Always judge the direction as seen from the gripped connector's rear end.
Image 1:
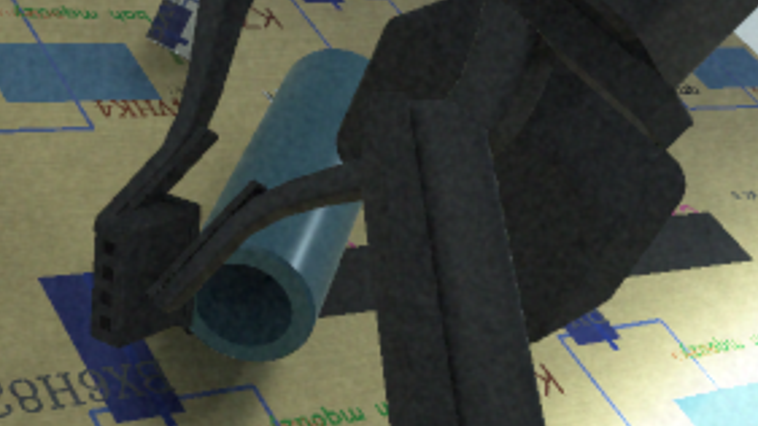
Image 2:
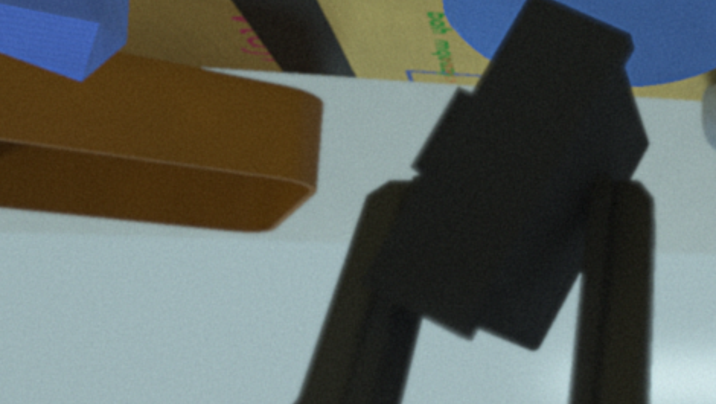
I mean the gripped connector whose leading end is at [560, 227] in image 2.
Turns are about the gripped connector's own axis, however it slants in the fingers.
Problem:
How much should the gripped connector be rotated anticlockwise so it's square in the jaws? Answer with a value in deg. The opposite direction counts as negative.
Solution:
27.1
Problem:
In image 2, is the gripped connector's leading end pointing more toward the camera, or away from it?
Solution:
Away
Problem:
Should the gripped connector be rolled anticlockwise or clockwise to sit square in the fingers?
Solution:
Anticlockwise
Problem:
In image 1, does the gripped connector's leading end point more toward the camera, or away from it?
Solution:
Toward
